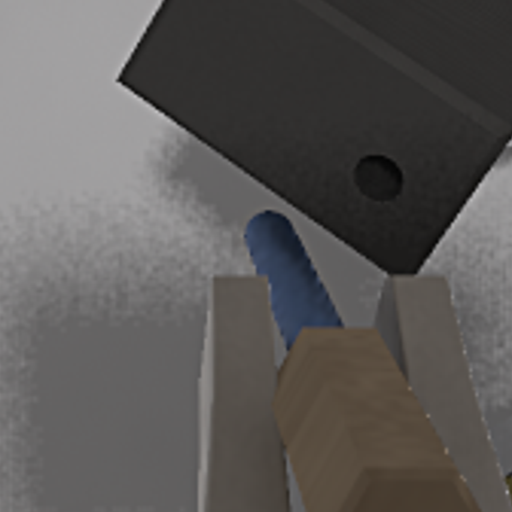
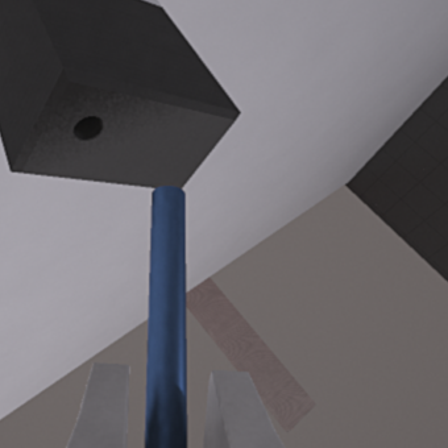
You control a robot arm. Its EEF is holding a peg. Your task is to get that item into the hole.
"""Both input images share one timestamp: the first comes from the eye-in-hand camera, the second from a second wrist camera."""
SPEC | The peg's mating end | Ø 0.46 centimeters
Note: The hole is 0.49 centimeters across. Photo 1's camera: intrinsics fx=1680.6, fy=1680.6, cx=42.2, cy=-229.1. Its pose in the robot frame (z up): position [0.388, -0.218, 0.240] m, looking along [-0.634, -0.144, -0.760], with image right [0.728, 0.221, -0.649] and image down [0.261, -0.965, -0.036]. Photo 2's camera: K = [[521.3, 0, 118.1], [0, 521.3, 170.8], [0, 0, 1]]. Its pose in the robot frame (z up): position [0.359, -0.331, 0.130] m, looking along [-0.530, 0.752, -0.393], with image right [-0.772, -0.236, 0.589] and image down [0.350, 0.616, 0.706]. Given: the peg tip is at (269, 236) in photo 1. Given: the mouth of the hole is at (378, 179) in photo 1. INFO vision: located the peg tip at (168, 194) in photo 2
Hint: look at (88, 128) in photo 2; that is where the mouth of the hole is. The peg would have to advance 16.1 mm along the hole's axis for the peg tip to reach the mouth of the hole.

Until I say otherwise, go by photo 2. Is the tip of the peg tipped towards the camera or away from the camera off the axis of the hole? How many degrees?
towards, 3 degrees

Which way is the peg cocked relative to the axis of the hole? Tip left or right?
right

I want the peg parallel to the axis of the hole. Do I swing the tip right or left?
left

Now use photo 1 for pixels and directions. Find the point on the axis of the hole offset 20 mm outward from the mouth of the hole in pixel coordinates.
(327, 263)

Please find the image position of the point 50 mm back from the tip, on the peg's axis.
(364, 445)

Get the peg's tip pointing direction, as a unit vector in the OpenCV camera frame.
[0.02, 0.02, 1.00]

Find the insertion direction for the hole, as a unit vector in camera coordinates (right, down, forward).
[0.40, -0.15, 0.90]

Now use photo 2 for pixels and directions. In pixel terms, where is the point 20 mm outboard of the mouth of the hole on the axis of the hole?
(134, 230)

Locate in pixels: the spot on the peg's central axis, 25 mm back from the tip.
(166, 388)

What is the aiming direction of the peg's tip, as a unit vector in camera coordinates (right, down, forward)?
[0.06, -0.86, 0.51]

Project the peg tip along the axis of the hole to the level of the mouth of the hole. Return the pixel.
(128, 118)

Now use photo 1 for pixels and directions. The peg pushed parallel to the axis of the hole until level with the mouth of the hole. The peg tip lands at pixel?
(314, 171)
